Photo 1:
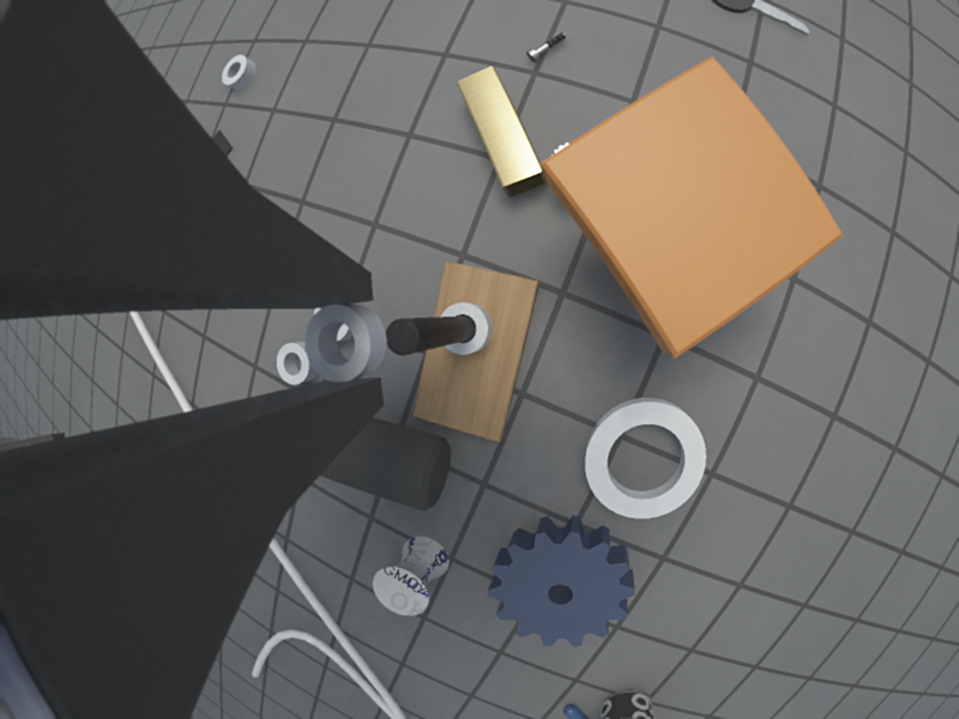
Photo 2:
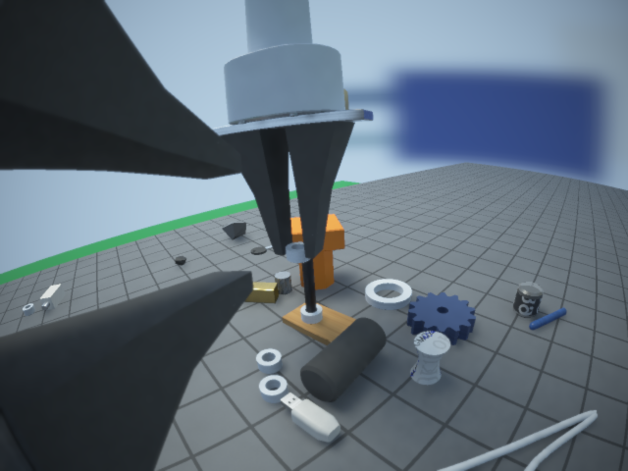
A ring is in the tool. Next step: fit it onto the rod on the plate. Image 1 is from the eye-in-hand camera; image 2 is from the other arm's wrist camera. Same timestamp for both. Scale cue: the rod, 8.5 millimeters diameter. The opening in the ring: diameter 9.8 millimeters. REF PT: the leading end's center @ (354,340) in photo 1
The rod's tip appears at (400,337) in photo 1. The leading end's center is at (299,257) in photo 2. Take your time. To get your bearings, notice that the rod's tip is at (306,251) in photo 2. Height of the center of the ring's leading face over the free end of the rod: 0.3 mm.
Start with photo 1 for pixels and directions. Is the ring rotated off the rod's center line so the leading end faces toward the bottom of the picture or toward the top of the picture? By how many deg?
1° up
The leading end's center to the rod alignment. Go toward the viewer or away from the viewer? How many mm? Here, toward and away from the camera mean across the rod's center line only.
11.9 mm toward
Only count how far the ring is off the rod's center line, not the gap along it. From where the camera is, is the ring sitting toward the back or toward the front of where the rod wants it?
back
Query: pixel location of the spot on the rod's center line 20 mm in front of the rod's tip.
(357,343)
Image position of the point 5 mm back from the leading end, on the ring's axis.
(343,342)
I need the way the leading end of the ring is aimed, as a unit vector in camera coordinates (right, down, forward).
[0.24, -0.12, 0.96]
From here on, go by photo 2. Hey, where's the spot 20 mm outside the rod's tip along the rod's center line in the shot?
(304,225)
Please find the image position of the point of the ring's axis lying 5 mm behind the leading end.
(298,251)
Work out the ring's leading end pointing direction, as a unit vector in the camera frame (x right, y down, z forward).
[0.05, 0.94, 0.35]
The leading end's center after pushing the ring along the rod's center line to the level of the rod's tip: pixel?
(299,258)
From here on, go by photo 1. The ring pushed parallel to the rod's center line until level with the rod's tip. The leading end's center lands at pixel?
(355,340)
